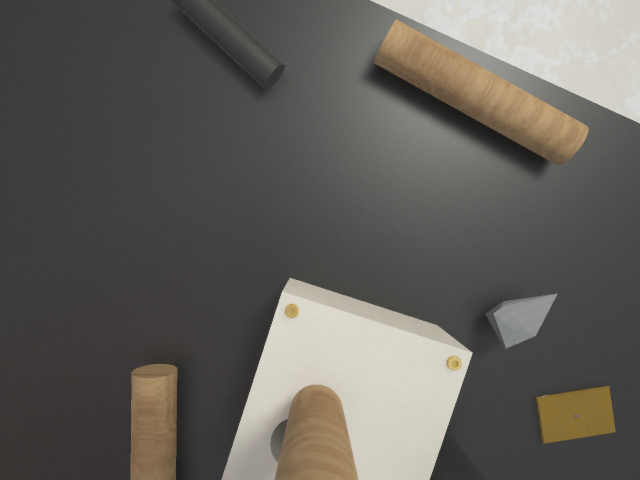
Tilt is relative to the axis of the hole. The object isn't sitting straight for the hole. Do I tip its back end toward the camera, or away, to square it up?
Away
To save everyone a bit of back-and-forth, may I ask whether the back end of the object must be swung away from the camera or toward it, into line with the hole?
Away
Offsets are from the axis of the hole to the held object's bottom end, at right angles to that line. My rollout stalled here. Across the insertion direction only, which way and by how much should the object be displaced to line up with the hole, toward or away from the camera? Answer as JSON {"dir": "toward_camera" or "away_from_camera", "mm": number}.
{"dir": "away_from_camera", "mm": 13.0}
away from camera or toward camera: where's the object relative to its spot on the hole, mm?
toward camera, 13.0 mm
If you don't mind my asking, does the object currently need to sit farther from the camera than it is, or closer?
farther
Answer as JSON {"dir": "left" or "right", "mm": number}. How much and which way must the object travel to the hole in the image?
{"dir": "left", "mm": 6.2}
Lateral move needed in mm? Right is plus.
-6.2 mm
